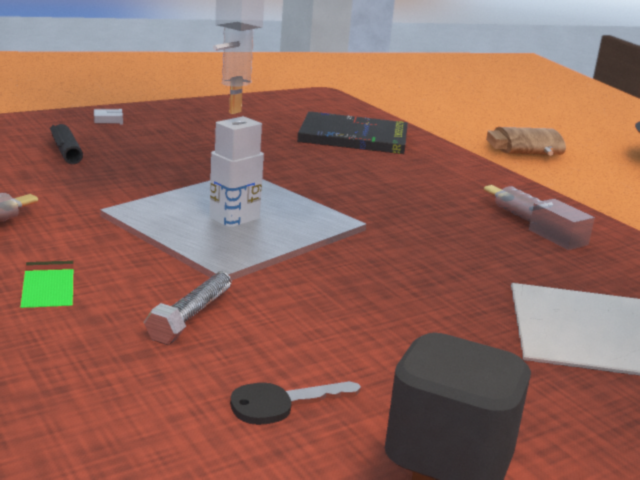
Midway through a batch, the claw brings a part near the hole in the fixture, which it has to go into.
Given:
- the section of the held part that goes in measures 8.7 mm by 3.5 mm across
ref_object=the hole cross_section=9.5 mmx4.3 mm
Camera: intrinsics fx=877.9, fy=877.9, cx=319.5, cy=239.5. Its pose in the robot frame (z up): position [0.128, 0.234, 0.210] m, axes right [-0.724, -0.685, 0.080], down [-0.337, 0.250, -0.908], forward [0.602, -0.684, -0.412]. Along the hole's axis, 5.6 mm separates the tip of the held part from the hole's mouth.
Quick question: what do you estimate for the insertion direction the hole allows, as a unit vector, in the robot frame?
[0.00, 0.00, -1.00]
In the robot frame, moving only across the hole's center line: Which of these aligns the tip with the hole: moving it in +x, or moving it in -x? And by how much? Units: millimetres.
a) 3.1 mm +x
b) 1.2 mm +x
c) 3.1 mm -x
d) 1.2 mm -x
c
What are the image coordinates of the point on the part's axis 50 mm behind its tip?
(239, 22)
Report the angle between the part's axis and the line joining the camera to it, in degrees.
74°
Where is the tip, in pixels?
(235, 112)
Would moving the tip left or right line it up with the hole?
right
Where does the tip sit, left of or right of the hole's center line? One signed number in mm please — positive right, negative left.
-2.3
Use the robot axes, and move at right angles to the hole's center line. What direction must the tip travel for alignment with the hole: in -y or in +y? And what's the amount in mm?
-y, 0.3 mm
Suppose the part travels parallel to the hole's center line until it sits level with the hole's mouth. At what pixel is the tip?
(234, 121)
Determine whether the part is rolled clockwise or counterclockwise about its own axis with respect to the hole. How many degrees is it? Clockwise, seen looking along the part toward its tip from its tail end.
Can't tell exactly from this view: probably between 1° counterclockwise and 32° counterclockwise. A closer look or another angle would help.
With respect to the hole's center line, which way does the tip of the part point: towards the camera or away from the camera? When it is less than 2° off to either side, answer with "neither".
neither
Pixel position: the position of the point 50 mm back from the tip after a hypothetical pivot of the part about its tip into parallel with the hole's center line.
(239, 22)
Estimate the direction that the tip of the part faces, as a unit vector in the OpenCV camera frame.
[-0.08, 0.91, 0.41]
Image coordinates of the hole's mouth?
(238, 122)
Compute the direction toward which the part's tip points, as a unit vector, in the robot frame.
[0.00, 0.00, -1.00]
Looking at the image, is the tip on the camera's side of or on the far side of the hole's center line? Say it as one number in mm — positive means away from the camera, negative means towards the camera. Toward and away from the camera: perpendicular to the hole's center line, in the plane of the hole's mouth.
2.0
